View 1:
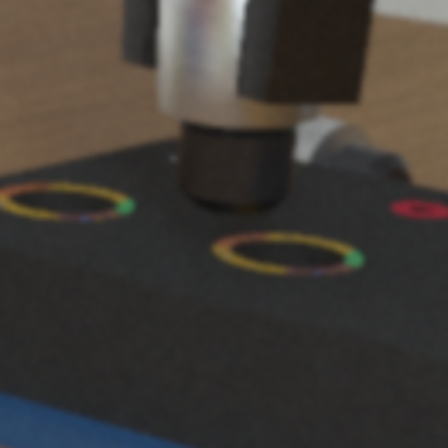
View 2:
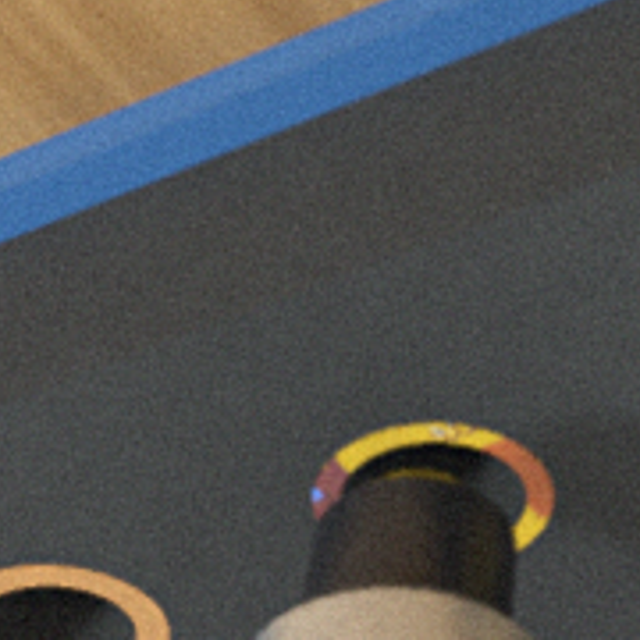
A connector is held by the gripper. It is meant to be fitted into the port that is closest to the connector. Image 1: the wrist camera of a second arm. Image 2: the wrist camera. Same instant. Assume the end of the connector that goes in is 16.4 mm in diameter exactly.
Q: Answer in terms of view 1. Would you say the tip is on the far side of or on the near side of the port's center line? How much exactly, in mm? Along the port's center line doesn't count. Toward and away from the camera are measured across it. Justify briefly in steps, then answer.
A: View 1: tip at (234, 203), port at (288, 253)
View 2: tip at (419, 517), port at (433, 501)
Let g be the gap along the axis, d the offset away from view 1's camera, and s the offset to the right in view 1
s ≈ -8.2 mm
In view 1 it looks 6.5 mm out along the axis: 0.97 g + 0.25 d = 6.5
In view 2 it looks -1.1 mm across the axis (right is positive): 0.88 d - 0.47 s = -1.1
Solving: g = 8.2 mm, d = -5.6 mm
Final answer: near side, 5.6 mm
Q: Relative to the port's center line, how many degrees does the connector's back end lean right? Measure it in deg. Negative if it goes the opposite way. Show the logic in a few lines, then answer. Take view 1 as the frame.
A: Tip at (234, 203)
10 mm back along its center line: (238, 134)
If it were straight, that would be at (239, 133)
The difference has a component of 1.3 px left
At about 7.2 px/mm, that's 1.3 / 7.2 = 0.2 mm
Its back end leans asin(0.2 / 10) = 1° that way, so its tip points right
Final answer: -1
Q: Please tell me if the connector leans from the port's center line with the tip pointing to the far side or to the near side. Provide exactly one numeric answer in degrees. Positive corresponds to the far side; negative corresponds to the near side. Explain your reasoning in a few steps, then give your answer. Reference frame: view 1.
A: If it were straight, the connector would be seen about 77° from end-on
It's seen about 73° from end-on
Its back end leans 77 - 73 = 4° to the near side, so its tip points to the far side
Final answer: +4
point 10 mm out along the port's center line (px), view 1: (294, 186)
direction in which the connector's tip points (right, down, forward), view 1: [-0.06, 0.94, 0.35]
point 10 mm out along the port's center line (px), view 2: (426, 609)
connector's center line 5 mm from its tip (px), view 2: (412, 574)
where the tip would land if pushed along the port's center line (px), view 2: (425, 429)
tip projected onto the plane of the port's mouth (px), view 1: (230, 259)
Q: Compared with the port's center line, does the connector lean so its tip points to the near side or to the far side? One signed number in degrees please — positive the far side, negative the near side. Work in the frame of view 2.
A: +2
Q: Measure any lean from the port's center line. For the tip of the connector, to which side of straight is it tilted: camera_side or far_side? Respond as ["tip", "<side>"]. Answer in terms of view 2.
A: ["tip", "far_side"]
